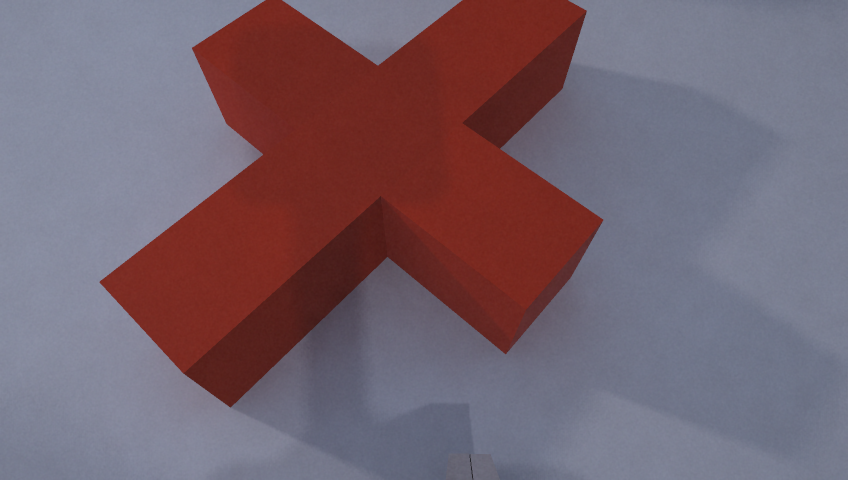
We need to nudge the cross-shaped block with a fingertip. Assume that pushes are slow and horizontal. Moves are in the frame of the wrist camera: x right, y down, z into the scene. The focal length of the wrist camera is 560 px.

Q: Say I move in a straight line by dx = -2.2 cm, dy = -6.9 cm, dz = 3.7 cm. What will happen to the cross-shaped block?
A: It slides along with almost no turn.

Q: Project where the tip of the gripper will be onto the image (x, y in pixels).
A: [377, 162]

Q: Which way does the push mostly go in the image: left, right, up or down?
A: up

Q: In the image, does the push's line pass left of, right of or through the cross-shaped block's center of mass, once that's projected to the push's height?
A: Through it
